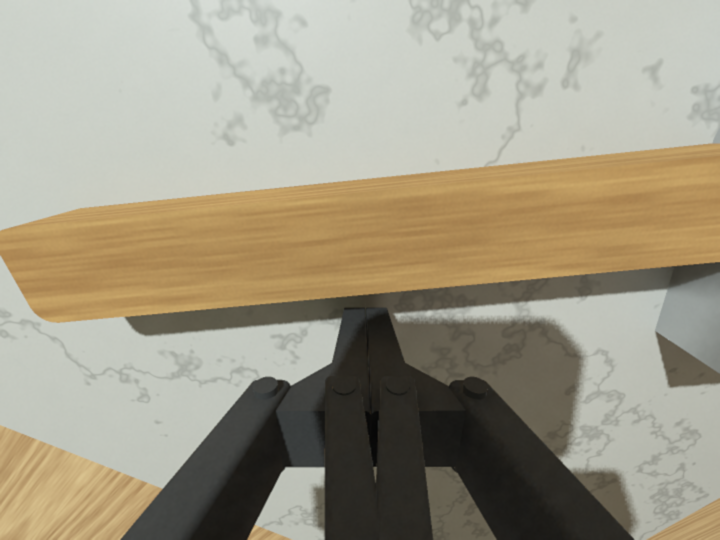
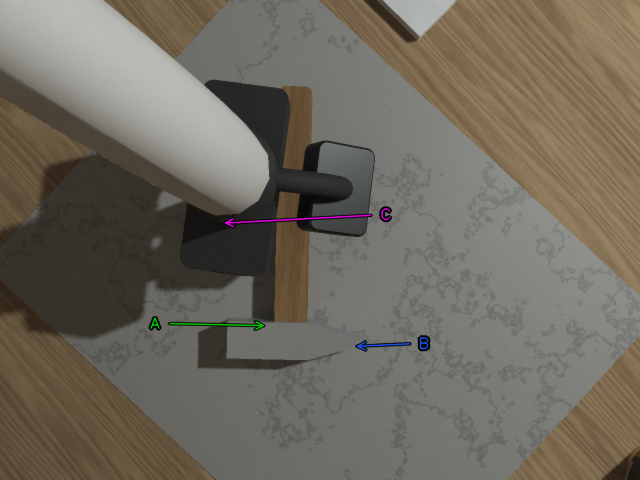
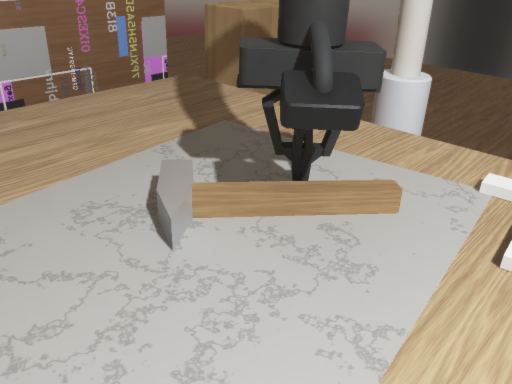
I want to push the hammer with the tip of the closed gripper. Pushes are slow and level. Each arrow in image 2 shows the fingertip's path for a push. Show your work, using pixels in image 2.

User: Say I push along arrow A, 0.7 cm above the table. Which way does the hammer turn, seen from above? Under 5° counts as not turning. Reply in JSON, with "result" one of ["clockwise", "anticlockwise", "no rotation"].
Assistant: Center of mass: [286, 325]
Path: [169, 323] to [263, 325]
Looking along the push, its line passes 0.1 cm right of the center of mass.
That leaves almost no lever to turn it.
Answer: {"result": "no rotation"}
